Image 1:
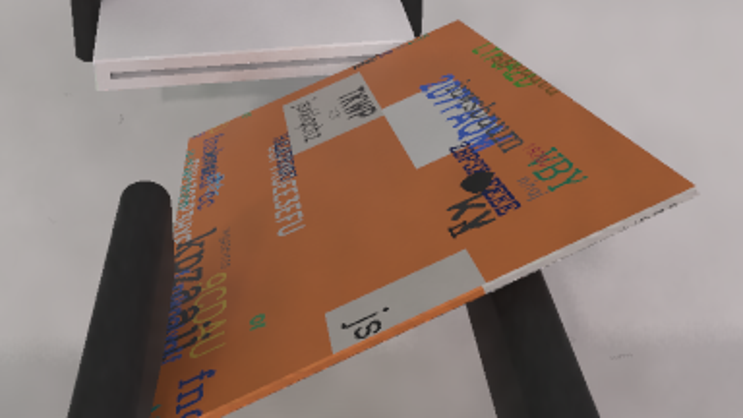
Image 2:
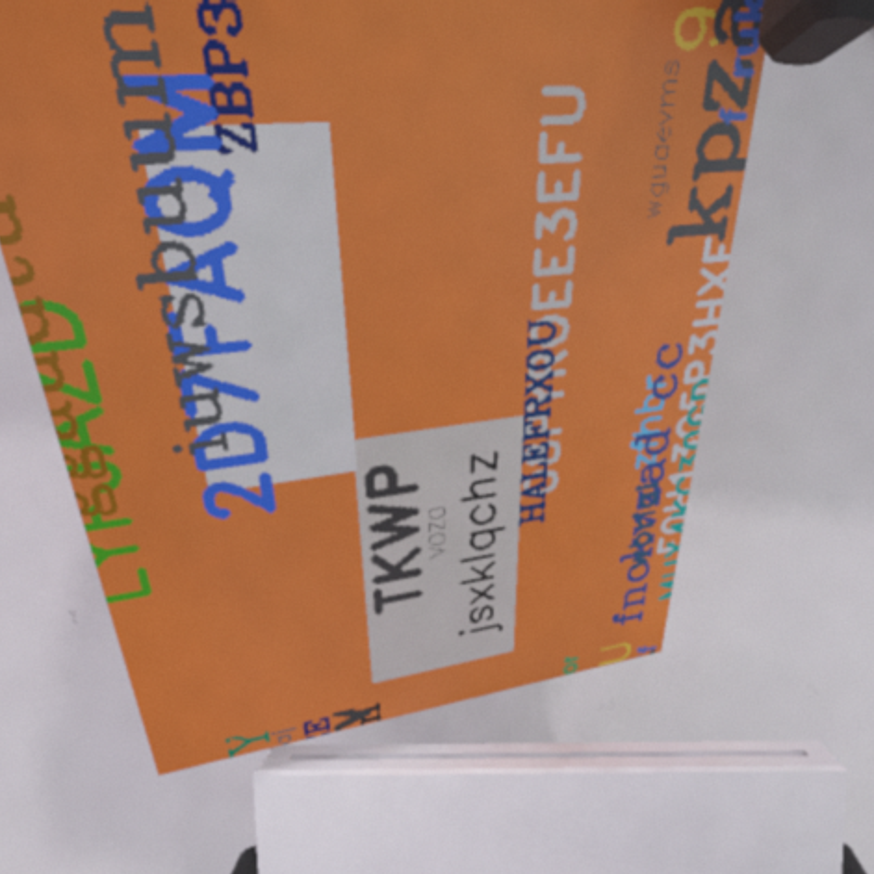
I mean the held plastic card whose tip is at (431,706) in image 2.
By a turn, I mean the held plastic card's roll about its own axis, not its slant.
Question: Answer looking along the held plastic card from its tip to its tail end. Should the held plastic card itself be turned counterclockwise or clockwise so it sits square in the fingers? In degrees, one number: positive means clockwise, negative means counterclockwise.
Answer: -21.8
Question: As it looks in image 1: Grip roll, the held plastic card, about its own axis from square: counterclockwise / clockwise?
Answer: Counterclockwise
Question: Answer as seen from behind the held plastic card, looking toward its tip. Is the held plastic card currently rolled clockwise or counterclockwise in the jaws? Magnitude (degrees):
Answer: 21.8 deg counterclockwise
